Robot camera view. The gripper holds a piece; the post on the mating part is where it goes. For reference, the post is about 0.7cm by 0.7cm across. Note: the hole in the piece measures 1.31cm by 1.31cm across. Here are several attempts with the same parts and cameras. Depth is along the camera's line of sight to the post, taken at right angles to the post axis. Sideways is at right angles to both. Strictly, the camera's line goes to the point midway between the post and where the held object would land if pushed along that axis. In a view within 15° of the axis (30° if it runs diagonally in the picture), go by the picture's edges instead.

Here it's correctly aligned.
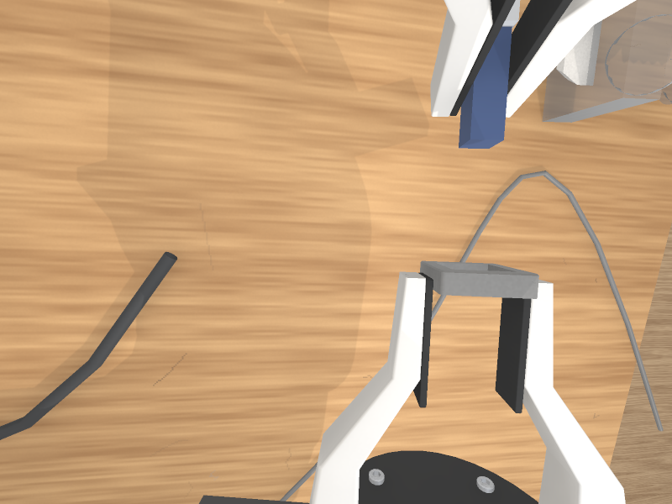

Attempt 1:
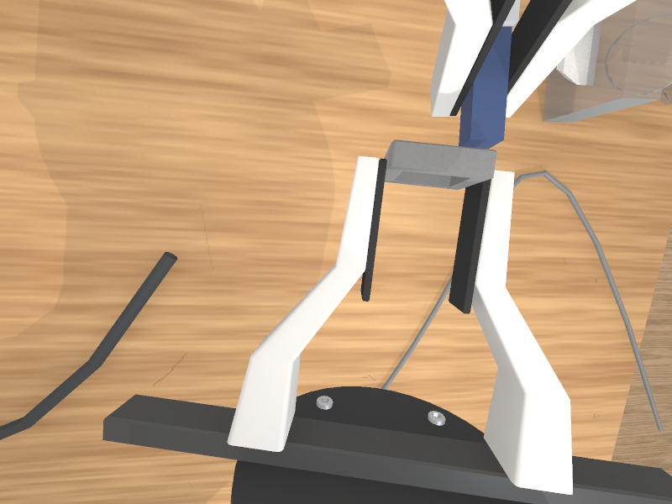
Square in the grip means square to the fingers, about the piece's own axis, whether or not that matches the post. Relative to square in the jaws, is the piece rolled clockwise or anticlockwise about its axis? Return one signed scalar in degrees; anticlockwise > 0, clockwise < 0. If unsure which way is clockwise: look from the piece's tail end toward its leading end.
0

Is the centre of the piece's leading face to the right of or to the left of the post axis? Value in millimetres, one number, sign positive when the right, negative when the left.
-10

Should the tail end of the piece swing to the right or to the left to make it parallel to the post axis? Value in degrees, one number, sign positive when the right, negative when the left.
5

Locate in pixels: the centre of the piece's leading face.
[431, 156]

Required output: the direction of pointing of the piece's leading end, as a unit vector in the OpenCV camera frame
[0.11, -0.99, -0.09]

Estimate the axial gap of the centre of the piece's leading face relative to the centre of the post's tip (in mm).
4 mm

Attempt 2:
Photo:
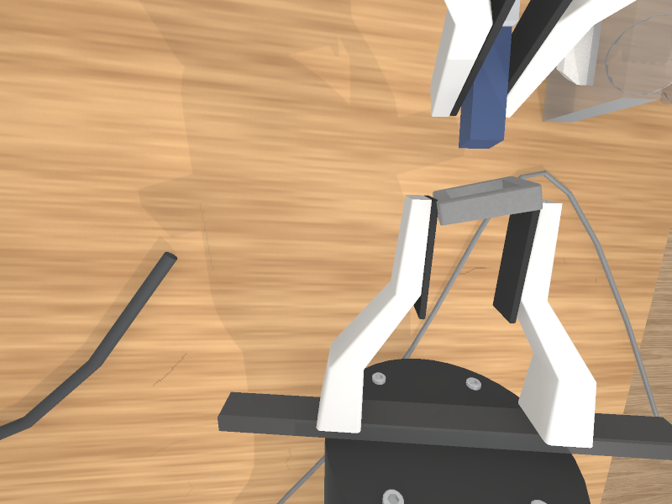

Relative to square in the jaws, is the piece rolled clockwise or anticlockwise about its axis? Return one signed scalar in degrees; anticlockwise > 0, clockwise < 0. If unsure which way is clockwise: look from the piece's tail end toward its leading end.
11

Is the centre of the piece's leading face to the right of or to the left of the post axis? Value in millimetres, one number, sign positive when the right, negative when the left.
0

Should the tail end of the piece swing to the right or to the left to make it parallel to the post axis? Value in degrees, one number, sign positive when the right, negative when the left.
-9

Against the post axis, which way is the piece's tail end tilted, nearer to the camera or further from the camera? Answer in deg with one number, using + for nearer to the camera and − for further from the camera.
-16

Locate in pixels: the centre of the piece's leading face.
[478, 188]

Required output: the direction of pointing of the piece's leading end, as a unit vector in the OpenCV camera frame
[-0.23, -0.94, -0.26]

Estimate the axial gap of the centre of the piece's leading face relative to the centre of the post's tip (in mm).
9 mm

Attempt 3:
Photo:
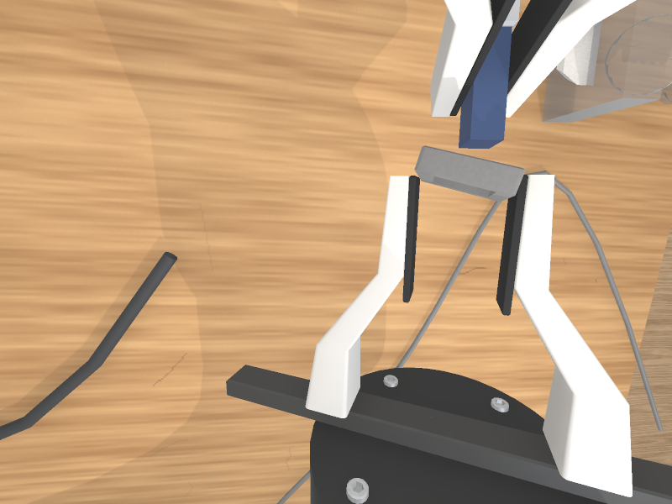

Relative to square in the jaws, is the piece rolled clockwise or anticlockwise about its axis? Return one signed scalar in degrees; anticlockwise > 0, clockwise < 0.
0

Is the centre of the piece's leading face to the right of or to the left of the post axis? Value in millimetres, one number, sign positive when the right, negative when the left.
-2

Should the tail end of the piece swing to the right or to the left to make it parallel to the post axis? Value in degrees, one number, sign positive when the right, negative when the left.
16

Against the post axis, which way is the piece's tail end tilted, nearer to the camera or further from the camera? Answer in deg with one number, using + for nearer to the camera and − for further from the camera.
-1

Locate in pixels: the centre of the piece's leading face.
[468, 165]

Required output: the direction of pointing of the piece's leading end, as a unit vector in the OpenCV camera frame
[0.28, -0.94, -0.19]

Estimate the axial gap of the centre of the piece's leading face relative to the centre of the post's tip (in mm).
5 mm

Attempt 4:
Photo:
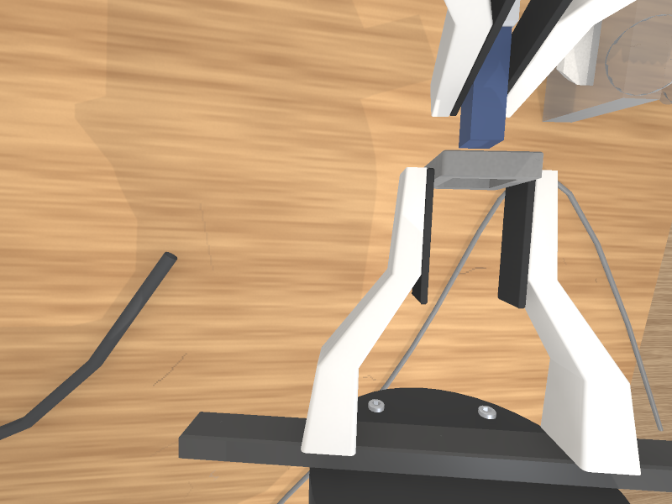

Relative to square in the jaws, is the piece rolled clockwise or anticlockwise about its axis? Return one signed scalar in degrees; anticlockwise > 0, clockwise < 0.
0

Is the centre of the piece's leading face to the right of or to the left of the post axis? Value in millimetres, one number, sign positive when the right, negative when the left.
-1

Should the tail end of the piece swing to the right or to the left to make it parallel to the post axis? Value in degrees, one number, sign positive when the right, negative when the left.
0

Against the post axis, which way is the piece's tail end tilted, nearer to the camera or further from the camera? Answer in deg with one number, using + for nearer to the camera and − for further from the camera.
0

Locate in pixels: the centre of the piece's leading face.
[473, 161]

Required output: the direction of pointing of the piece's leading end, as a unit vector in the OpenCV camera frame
[0.03, -1.00, -0.08]

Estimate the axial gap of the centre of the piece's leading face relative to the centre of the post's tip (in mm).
4 mm

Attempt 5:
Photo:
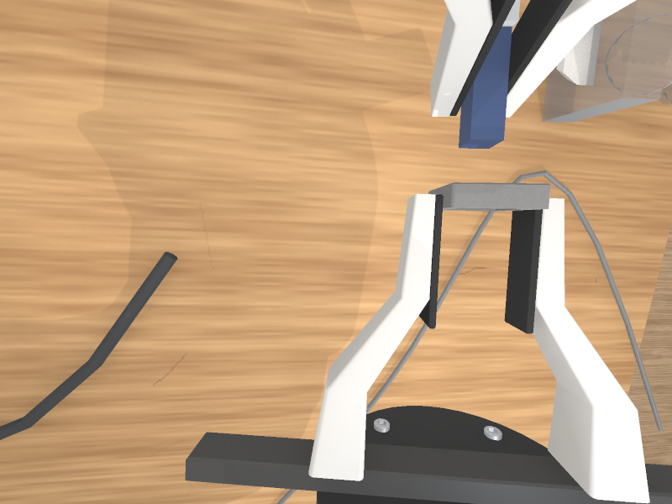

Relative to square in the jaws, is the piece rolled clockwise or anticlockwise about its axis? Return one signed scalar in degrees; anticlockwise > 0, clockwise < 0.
0

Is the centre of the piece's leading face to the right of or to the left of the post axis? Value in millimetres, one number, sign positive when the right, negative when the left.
1

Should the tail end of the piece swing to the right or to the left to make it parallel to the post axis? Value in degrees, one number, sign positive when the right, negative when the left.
0

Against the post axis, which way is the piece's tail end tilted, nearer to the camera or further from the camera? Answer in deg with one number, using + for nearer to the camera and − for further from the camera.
-2

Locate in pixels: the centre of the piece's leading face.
[481, 187]

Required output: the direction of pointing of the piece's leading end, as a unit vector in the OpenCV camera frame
[0.02, -0.99, -0.11]

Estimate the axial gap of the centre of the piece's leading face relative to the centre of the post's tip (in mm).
9 mm

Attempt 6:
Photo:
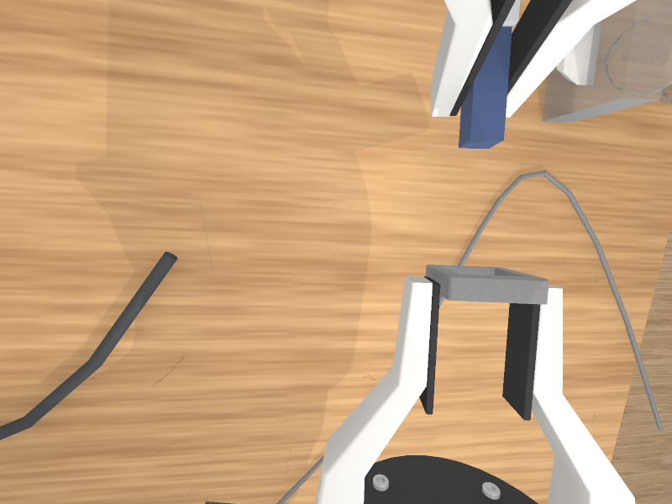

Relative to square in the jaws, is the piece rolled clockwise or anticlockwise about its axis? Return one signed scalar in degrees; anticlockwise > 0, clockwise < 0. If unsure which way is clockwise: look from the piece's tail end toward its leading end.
0

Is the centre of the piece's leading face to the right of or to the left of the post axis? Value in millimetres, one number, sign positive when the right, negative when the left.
2

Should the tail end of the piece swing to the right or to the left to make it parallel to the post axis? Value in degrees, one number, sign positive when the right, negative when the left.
0

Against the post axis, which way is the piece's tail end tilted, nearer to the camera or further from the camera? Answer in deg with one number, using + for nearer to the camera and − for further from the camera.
0

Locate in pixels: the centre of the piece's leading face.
[479, 270]

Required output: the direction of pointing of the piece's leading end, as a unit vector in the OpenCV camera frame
[0.03, -1.00, -0.08]

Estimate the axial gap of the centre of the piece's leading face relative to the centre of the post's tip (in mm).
28 mm

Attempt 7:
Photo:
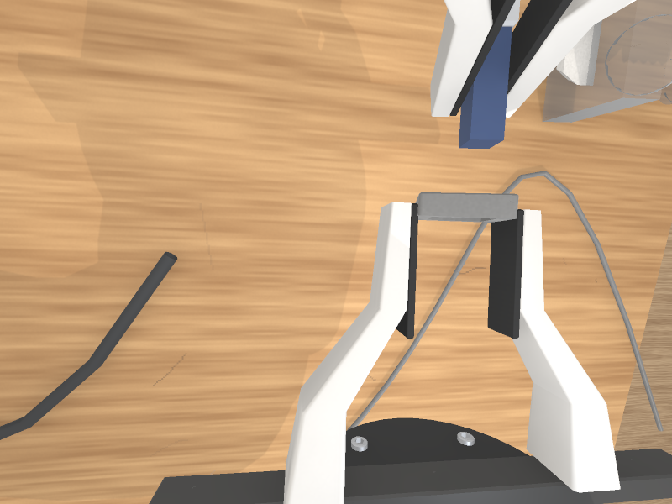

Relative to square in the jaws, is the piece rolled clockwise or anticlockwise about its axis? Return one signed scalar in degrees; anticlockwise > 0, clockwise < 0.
20

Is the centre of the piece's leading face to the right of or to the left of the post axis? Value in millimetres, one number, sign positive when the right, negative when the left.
-4

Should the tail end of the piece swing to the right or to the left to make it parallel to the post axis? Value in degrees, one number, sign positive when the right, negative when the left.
1

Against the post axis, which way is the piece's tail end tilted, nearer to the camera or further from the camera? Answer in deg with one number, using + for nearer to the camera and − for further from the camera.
1

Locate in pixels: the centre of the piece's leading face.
[459, 198]

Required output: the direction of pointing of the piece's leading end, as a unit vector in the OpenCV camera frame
[0.05, -1.00, -0.07]

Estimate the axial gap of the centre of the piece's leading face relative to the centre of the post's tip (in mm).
12 mm
